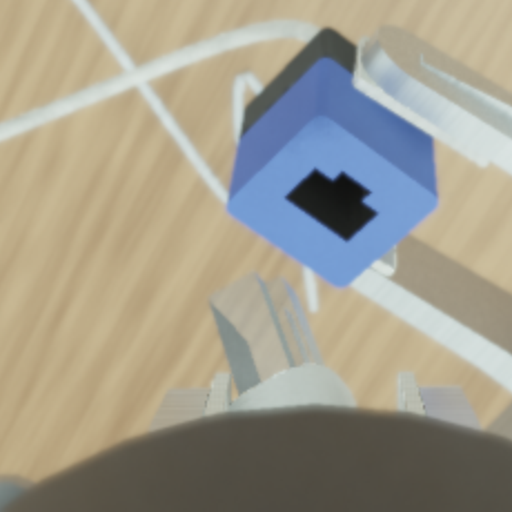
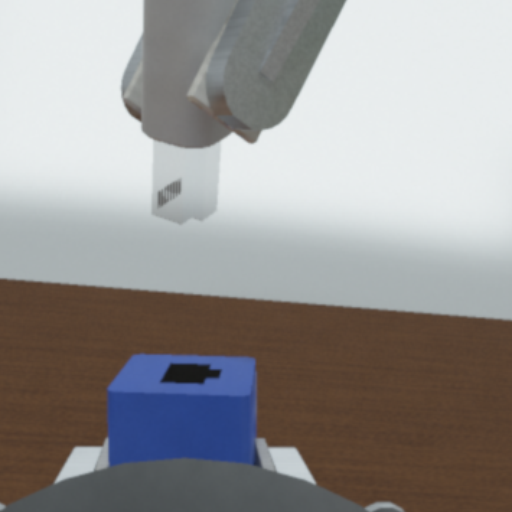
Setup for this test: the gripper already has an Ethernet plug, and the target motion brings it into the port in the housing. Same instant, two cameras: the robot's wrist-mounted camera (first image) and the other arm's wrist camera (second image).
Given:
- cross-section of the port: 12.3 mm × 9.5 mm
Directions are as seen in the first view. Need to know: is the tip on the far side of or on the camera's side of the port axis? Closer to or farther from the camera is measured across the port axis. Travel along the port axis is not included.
camera's side

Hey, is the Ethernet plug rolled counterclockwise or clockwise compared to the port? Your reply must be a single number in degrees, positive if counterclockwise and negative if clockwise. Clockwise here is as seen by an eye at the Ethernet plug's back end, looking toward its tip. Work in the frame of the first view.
-25

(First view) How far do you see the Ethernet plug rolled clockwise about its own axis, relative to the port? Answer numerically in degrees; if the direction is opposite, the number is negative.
25

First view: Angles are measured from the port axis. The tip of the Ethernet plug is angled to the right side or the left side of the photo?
It is angled to the left side.

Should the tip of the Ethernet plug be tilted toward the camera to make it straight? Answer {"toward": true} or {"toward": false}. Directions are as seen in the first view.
{"toward": false}

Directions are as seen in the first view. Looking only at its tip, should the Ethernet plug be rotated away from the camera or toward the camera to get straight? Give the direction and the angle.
Away from the camera, 9°
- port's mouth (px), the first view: [331, 205]
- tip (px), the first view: [250, 304]
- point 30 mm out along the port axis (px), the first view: [323, 356]
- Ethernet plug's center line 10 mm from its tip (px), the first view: [273, 371]
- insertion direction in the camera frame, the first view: [0.06, -0.45, 0.89]
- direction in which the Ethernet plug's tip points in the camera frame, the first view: [-0.31, -0.57, 0.76]
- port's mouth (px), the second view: [186, 373]
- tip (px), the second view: [184, 208]
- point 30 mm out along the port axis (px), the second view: [185, 197]
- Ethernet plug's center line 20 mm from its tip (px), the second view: [189, 104]
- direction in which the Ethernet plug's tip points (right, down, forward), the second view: [-0.04, 0.89, 0.45]
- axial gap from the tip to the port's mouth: 28 mm
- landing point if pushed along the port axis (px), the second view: [185, 356]
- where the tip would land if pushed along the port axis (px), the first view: [268, 172]

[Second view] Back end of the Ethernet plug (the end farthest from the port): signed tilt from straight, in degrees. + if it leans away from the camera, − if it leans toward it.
-23°

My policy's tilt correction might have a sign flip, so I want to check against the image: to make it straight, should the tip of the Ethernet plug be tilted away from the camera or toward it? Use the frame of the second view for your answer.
The tip should be tilted toward the camera.
